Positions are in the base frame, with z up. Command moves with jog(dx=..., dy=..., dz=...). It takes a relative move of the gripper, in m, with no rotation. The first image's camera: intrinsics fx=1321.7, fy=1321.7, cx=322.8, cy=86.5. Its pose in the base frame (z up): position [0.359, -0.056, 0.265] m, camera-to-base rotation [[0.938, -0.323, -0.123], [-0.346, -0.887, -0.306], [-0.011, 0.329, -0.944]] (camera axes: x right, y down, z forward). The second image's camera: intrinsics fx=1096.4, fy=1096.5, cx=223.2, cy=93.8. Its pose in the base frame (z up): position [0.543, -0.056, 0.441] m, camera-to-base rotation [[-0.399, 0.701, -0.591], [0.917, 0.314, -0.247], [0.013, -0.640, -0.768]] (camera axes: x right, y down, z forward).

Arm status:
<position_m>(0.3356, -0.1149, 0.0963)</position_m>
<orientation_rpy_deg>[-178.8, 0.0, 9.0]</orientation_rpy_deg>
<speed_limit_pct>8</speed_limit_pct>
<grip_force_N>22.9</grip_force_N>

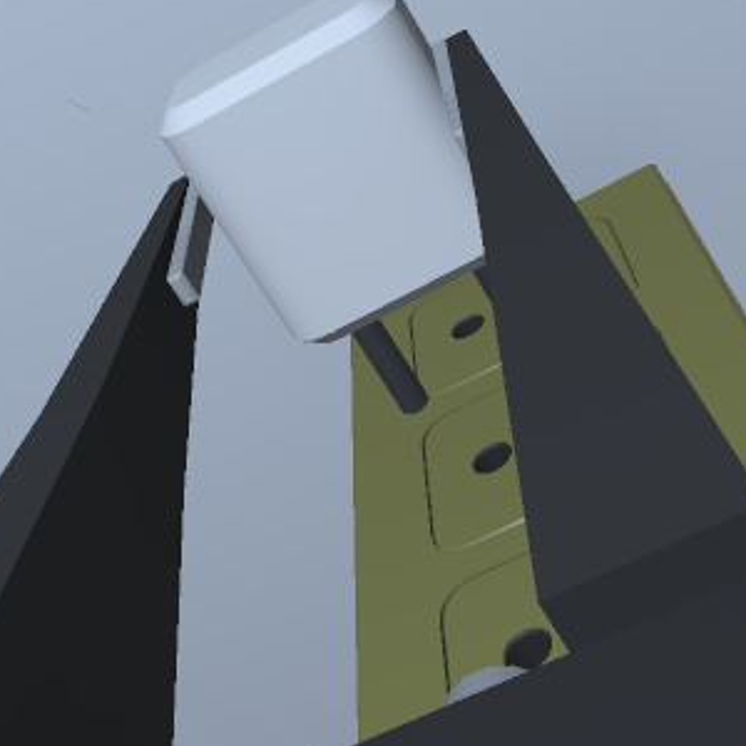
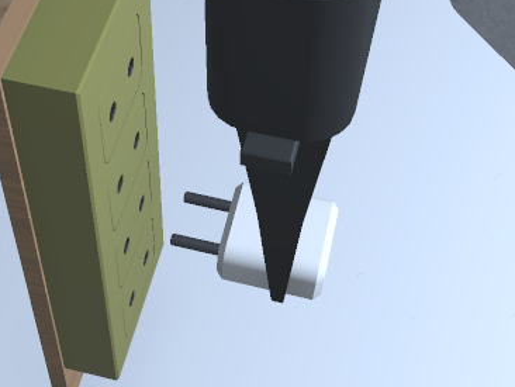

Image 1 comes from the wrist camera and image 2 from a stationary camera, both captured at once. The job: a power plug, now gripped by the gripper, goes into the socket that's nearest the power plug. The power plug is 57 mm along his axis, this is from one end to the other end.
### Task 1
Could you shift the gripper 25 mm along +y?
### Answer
jog(dx=0.0000, dy=0.0250, dz=0.0000)
